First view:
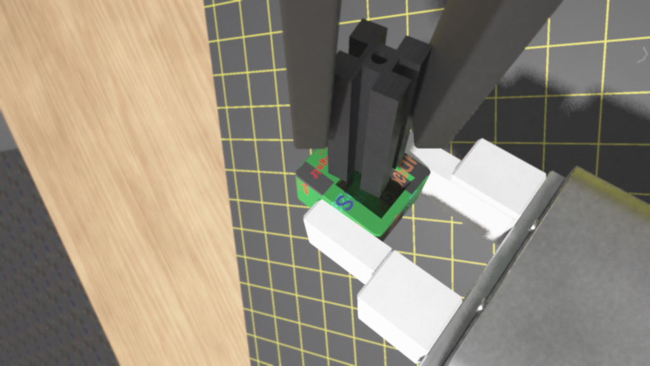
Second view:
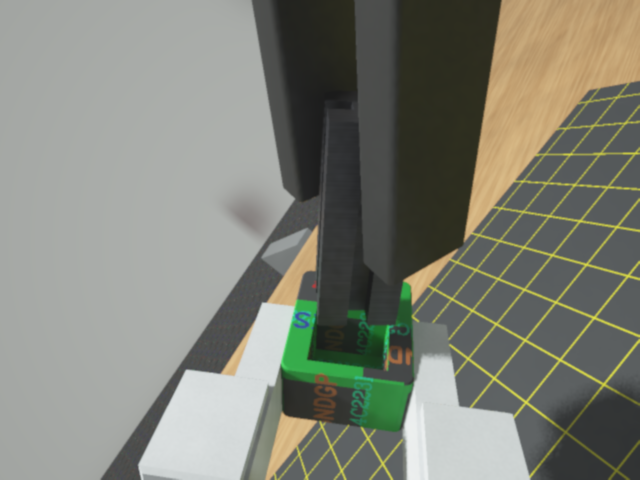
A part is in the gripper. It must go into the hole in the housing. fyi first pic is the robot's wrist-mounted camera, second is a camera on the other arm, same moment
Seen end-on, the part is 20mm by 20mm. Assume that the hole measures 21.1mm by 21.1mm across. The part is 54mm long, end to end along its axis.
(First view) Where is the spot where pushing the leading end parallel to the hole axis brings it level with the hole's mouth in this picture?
(364, 174)
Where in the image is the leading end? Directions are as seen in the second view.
(353, 299)
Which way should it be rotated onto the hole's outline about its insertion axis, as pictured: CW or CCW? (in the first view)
CW
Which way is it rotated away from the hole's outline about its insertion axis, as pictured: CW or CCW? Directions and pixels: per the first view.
CCW
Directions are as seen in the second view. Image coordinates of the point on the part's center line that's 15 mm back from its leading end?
(357, 254)
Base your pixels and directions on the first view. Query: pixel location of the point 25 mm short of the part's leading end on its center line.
(371, 122)
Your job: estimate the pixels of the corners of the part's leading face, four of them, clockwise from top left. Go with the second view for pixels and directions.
(315, 276), (383, 276), (395, 325), (317, 325)
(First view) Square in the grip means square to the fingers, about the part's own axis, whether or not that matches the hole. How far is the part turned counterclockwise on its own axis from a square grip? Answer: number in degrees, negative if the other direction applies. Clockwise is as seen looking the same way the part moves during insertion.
-31
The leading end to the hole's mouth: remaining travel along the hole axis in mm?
8.8 mm
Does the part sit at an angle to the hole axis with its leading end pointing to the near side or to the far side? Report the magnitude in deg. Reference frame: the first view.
1° to the near side
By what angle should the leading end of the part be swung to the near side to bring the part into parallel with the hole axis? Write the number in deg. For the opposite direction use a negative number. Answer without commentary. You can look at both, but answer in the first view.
-1
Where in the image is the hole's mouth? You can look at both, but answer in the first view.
(375, 181)
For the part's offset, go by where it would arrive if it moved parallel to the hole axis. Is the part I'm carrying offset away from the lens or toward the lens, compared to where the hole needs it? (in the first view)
It's offset away from the lens.
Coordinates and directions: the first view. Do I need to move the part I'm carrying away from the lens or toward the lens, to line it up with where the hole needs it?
I need to move it toward the lens.
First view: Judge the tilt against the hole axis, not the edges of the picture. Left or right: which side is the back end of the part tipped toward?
Left
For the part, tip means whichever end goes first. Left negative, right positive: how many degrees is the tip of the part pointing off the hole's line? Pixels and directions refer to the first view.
2°
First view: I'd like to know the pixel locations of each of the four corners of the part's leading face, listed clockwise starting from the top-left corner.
(354, 131), (404, 153), (379, 198), (328, 173)
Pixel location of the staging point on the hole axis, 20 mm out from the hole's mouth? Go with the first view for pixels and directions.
(382, 155)
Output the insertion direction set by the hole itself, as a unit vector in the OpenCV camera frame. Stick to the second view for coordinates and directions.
[-0.04, 0.80, 0.60]
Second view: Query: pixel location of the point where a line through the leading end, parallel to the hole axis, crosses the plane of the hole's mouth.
(350, 322)
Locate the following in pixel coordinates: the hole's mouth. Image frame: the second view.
(350, 334)
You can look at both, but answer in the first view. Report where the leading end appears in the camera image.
(366, 163)
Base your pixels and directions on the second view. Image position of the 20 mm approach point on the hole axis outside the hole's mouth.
(356, 280)
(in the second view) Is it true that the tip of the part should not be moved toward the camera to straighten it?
Yes
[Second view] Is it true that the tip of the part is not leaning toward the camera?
No
